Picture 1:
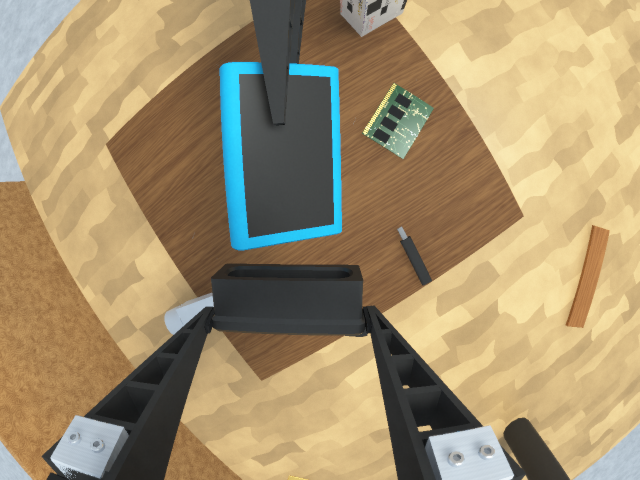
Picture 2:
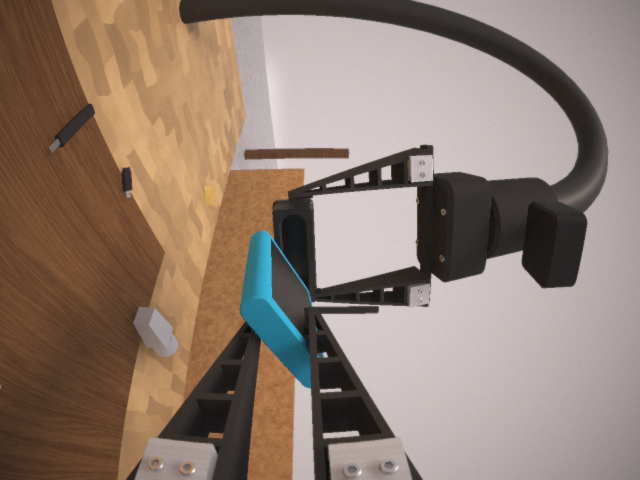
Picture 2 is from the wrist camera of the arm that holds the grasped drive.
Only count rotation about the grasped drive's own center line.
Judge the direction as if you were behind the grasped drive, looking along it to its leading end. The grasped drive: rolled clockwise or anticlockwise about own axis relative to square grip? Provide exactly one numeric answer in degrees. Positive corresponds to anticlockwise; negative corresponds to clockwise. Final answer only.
28

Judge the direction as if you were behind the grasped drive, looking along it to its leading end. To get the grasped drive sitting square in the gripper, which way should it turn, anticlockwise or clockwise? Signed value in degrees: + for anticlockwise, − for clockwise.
-28

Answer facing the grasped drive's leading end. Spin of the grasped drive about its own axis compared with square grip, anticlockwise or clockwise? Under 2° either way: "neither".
clockwise

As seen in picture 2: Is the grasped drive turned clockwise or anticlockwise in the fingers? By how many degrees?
anticlockwise, 28°

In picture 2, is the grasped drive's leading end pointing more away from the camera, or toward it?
away
